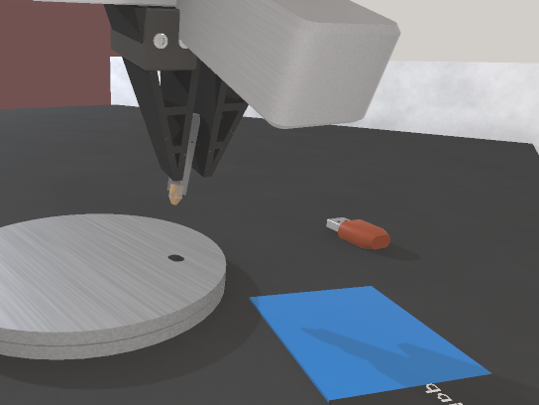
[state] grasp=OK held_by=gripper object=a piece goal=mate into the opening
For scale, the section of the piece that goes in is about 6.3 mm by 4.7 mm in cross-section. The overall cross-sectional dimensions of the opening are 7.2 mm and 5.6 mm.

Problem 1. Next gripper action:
Tilt the piece's tail end 9 degrees left and 10 degrees toward the camera, pivoting on its tip. Turn it 15 degrees counterclockwise, as seen from its tail end. Shift the piece 1.5 mm right and 1.7 mm toward the camera. Then slide it straight in.

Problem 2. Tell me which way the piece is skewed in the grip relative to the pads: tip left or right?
Left

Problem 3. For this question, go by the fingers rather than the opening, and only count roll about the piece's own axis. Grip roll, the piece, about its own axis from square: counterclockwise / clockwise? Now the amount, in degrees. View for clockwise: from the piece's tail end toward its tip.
Can't tell exactly from this view: somewhere between 17 degrees clockwise and 13 degrees counterclockwise. A closer look or another angle would help.
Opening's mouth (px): (176, 258)
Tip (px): (174, 204)
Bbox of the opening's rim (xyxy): [168, 254, 184, 261]
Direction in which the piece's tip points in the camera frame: [-0.18, 0.98, 0.12]
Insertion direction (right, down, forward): [-0.04, 0.95, 0.30]
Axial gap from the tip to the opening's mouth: 22.5 mm
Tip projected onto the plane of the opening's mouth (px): (172, 256)
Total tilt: 13 degrees
